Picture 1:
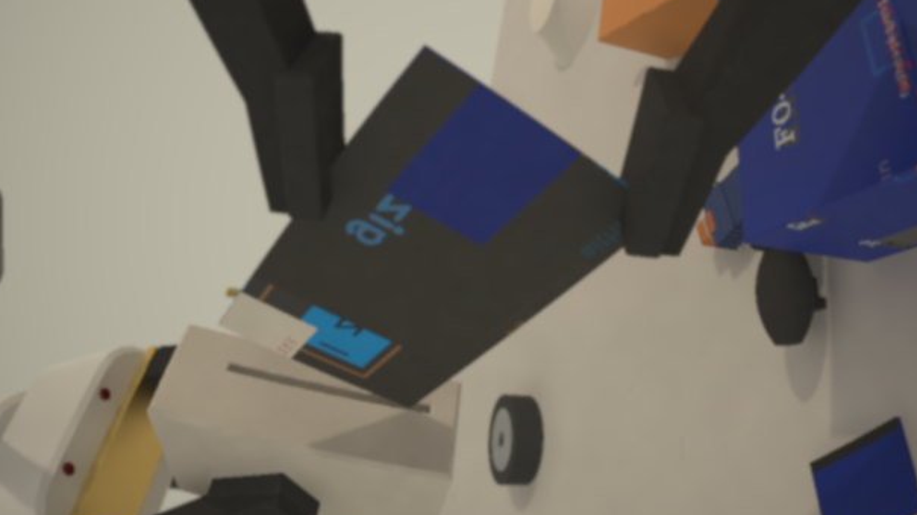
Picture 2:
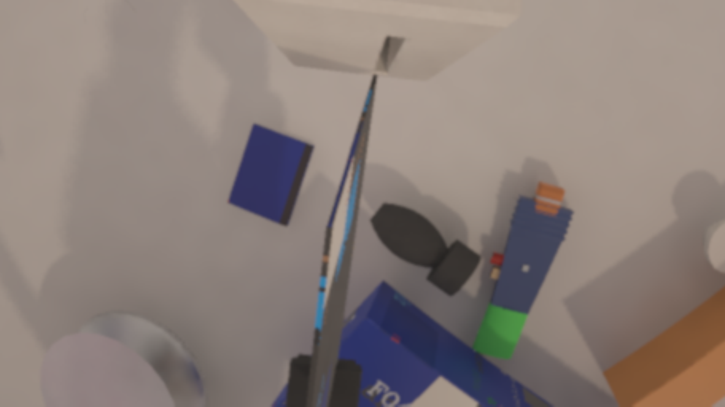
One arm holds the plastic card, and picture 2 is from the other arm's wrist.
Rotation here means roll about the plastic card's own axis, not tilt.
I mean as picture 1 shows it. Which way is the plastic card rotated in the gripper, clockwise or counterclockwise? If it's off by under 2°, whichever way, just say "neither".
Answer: counterclockwise
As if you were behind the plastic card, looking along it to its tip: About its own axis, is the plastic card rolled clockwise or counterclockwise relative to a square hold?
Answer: counterclockwise
